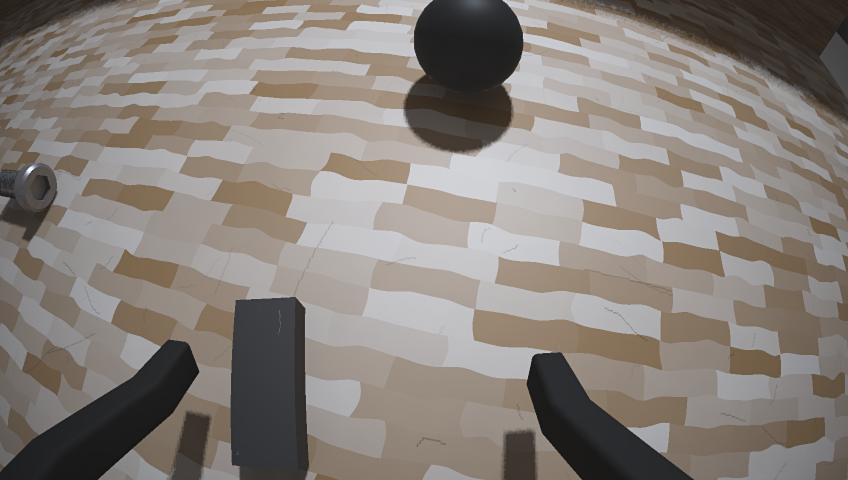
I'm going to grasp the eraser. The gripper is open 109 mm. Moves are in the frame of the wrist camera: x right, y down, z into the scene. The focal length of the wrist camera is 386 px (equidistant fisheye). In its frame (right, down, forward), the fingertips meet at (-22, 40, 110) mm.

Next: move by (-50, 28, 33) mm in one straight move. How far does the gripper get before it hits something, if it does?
About 30 mm

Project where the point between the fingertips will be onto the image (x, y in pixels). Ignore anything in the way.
(252, 401)

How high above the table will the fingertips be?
-19 mm
